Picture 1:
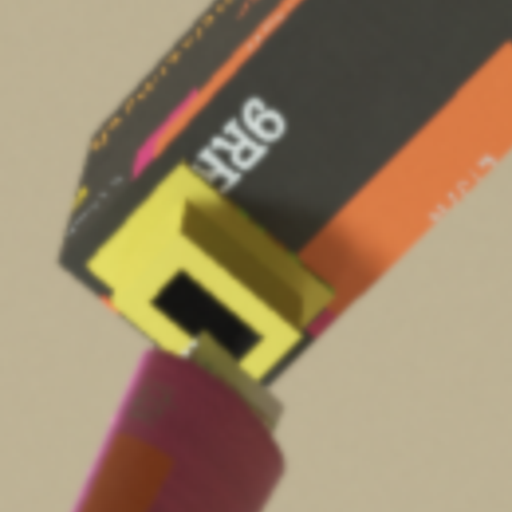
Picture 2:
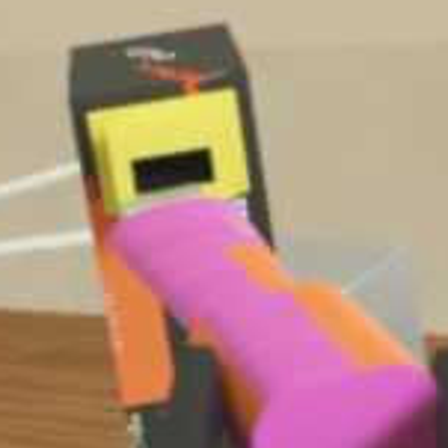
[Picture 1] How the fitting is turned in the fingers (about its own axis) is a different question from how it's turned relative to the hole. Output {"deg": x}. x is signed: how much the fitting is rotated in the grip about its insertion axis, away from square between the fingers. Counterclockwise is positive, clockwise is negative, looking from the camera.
{"deg": 10}
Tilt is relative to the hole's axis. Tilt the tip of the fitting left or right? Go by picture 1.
Left
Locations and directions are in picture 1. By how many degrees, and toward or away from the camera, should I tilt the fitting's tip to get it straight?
5 degrees, toward the camera.
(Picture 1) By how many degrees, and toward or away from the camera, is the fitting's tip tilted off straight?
5 degrees, away from the camera.
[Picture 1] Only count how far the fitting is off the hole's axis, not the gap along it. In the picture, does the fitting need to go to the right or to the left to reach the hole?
It needs to go to the left.
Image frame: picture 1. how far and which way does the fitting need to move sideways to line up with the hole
2.5 mm left
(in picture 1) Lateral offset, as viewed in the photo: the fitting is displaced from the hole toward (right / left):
Right
